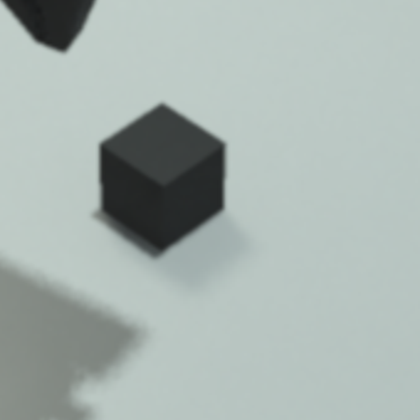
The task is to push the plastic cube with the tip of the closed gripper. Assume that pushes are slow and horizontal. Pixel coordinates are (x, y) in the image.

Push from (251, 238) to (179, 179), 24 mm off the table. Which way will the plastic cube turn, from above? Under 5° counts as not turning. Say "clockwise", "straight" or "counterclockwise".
straight
